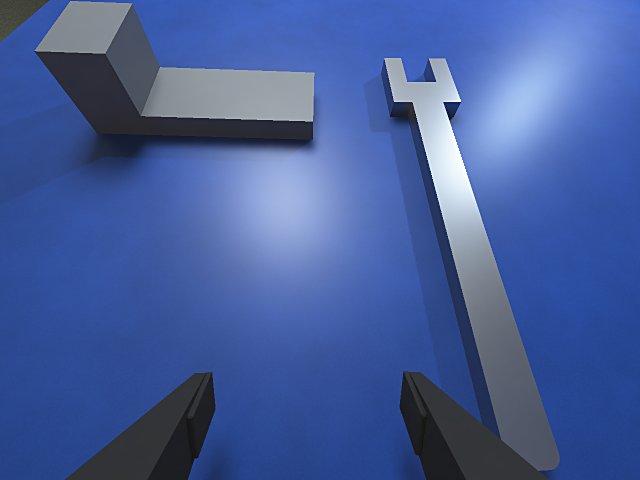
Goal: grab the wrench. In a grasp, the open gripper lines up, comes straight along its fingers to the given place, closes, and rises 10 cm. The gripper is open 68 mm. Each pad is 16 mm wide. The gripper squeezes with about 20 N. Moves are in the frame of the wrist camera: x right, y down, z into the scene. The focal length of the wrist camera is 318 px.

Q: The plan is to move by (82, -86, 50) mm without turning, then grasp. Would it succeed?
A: No.

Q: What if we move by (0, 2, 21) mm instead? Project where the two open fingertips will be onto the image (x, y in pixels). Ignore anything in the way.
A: (230, 370) and (388, 369)
